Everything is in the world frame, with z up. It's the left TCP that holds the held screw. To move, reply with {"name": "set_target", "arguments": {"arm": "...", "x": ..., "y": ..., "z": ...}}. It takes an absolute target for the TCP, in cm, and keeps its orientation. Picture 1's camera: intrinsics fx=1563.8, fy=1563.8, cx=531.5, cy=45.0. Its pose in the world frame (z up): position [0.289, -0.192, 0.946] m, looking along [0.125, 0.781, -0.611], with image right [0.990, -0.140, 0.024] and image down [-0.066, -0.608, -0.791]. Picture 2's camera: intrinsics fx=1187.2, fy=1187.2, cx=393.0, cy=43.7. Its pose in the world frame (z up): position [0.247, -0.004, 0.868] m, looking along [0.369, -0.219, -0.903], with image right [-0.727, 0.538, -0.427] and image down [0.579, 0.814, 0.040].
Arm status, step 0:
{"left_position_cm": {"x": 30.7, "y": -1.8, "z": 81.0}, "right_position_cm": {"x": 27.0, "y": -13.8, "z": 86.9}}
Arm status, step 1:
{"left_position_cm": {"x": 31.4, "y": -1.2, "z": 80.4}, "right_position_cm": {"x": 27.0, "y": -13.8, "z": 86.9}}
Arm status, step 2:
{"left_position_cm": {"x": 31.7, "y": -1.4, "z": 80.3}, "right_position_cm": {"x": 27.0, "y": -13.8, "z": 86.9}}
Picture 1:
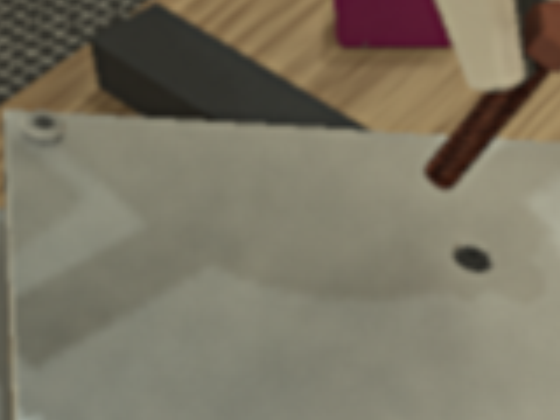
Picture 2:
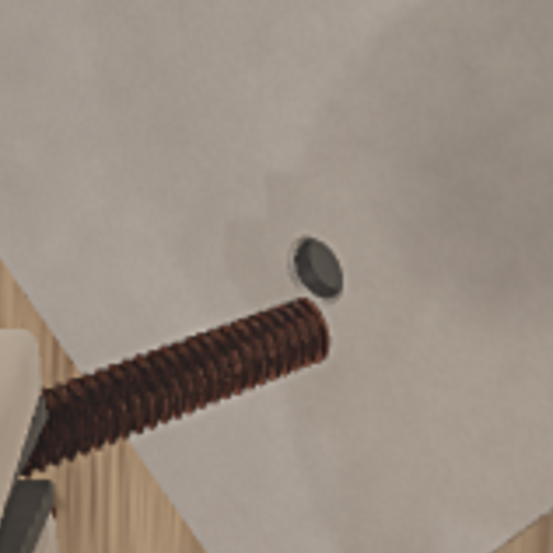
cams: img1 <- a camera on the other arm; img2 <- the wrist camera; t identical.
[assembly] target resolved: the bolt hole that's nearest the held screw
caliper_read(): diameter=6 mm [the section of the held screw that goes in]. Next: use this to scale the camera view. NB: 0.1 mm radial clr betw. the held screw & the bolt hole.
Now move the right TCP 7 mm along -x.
{"name": "set_target", "arguments": {"arm": "right", "x": 26.3, "y": -13.8, "z": 86.9}}
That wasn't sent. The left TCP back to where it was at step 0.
{"name": "set_target", "arguments": {"arm": "left", "x": 30.7, "y": -1.8, "z": 81.0}}
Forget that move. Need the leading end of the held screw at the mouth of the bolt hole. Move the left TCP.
{"name": "set_target", "arguments": {"arm": "left", "x": 32.2, "y": -1.9, "z": 79.0}}
